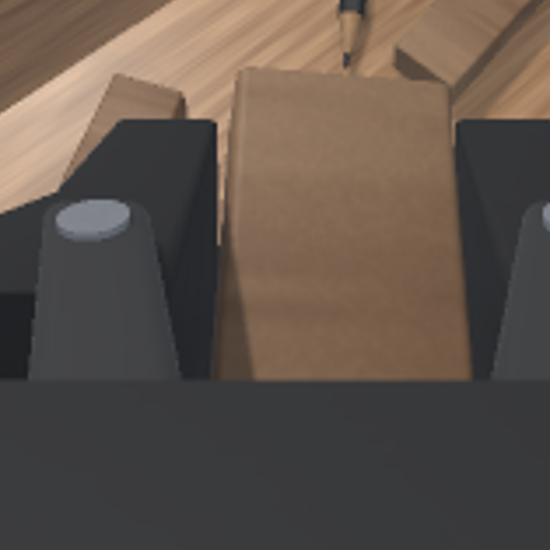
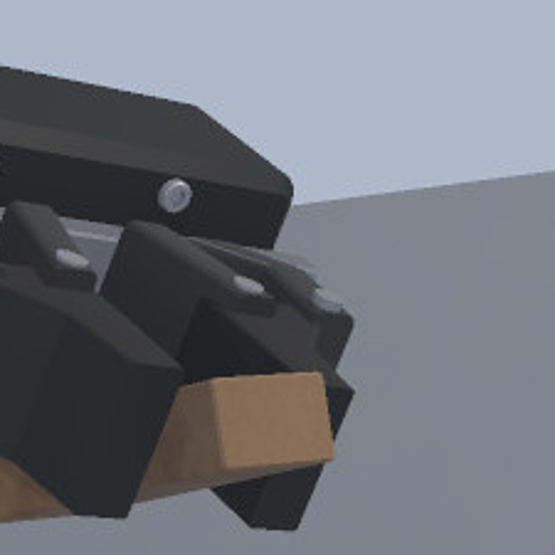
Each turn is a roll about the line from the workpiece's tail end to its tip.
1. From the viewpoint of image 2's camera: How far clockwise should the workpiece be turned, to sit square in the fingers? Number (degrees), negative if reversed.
8

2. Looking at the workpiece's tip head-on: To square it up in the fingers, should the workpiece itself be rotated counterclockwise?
no

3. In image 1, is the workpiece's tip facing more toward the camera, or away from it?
away

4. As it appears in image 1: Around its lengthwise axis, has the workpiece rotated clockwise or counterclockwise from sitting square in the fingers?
clockwise

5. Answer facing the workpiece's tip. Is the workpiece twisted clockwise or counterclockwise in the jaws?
counterclockwise
